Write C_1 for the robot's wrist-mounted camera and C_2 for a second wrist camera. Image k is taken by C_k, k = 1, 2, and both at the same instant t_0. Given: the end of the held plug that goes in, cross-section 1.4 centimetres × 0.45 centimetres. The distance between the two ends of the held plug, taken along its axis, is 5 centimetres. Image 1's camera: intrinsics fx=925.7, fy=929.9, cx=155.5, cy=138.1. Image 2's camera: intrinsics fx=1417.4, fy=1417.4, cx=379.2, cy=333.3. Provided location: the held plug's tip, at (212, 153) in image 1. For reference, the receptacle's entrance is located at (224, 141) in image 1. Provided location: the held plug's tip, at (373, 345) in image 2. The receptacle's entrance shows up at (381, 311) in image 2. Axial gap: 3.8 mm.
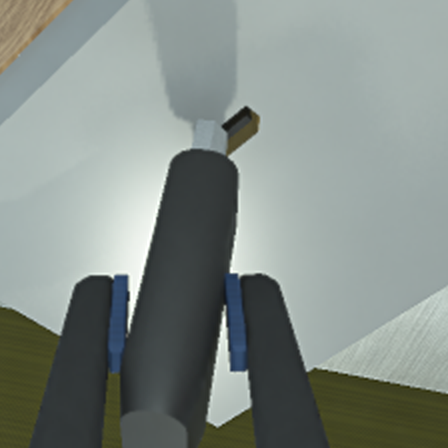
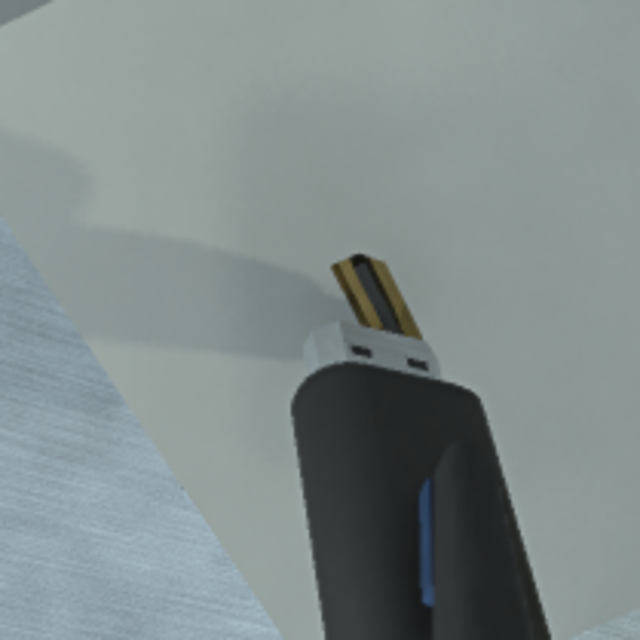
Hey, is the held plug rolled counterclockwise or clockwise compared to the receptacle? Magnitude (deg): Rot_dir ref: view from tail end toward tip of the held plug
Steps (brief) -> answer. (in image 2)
Across its tip, its midline runs from (310, 330) to (434, 359)
Matched to the receptacle, that would run from (347, 299) to (398, 388)
So it's rolled about 44° counterclockwise
So: Counterclockwise, 44°
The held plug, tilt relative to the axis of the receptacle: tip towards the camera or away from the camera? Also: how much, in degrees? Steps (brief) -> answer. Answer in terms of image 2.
Tip at (373, 345)
20 mm back along its center line: (406, 492)
If it were straight, that would be at (408, 461)
The difference has a component of 30.8 px away from the camera
At about 8.7 px/mm, that's 30.8 / 8.7 = 3.5 mm
Its tail end leans asin(3.5 / 20) = 10° that way, so its tip points towards the camera
So: Towards, 10°
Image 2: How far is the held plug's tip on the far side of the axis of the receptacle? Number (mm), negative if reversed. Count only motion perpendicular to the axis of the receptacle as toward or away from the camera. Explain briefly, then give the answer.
Image 2: tip at (373, 345), receptacle at (381, 311)
Image 1: tip at (212, 153), receptacle at (224, 141)
Let g be the gap along the axis, d the offset away from image 2's camera, and s the offset to the right in image 2
s ≈ -1.8 mm
In image 2 it looks 3.1 mm out along the axis: 0.53 g + 0.85 d + 0.01 s = 3.1
In image 1 it looks -2.0 mm across the axis (right is positive): -0.84 d + 0.54 s = -2.0
Solving: g = 3.9 mm, d = 1.2 mm
So: 1.2
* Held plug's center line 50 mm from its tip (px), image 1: (154, 443)
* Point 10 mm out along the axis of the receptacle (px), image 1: (227, 182)
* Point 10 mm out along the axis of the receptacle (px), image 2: (397, 362)
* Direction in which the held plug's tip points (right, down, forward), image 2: [-0.15, -0.66, 0.73]
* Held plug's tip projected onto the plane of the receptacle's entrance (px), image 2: (368, 325)
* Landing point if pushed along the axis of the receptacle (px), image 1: (211, 138)
